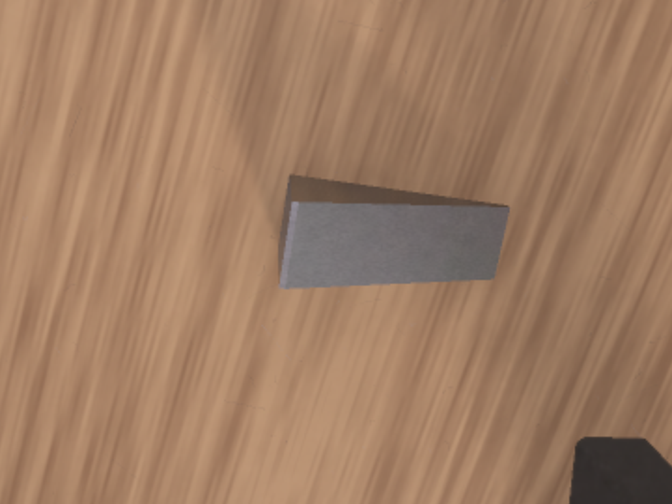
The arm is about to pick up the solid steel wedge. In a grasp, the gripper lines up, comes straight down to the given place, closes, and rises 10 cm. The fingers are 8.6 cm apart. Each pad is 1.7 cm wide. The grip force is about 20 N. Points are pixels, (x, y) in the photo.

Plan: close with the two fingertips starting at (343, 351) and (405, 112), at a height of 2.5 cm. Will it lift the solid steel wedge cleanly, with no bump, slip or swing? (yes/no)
yes
